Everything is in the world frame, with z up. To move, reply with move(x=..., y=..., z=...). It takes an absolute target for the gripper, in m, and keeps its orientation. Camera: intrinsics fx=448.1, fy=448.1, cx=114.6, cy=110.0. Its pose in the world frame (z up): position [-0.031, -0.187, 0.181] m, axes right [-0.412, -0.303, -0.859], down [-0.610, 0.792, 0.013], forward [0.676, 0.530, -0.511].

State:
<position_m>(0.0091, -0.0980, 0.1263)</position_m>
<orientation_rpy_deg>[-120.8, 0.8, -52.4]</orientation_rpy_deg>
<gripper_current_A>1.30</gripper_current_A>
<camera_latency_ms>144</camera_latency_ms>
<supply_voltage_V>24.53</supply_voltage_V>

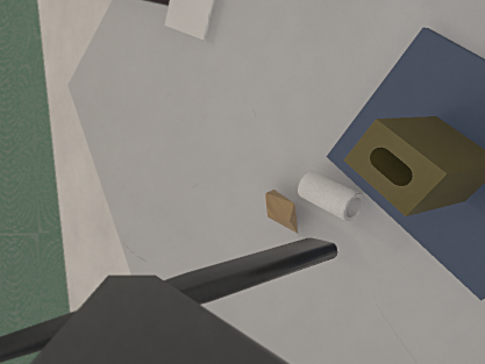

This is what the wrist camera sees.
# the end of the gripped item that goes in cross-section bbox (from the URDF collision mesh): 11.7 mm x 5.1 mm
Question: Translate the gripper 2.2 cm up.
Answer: move(x=0.0091, y=-0.0980, z=0.1483)

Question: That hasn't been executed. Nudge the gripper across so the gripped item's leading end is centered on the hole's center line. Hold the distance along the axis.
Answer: move(x=0.0112, y=-0.1321, z=0.1263)
